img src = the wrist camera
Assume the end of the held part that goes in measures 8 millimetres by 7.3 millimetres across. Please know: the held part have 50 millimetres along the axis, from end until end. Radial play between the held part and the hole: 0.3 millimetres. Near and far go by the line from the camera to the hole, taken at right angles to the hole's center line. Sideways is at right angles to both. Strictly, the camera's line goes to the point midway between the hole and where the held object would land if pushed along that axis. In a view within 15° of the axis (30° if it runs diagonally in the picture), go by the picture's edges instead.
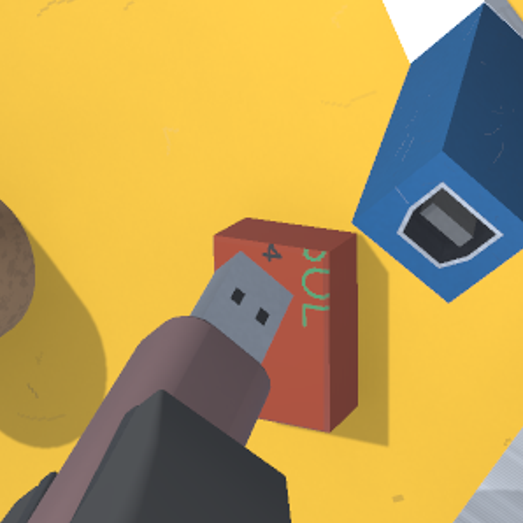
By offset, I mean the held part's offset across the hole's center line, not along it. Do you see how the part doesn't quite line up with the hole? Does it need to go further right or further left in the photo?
It needs to go further right.
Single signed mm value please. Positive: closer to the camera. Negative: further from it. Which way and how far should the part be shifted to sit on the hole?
13.1
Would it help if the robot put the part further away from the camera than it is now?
No
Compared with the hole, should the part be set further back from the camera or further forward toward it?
Further forward
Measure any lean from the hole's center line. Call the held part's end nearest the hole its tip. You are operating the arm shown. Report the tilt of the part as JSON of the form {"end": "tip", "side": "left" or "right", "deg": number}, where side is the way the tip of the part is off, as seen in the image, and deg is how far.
{"end": "tip", "side": "right", "deg": 2}
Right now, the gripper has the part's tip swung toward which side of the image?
Right
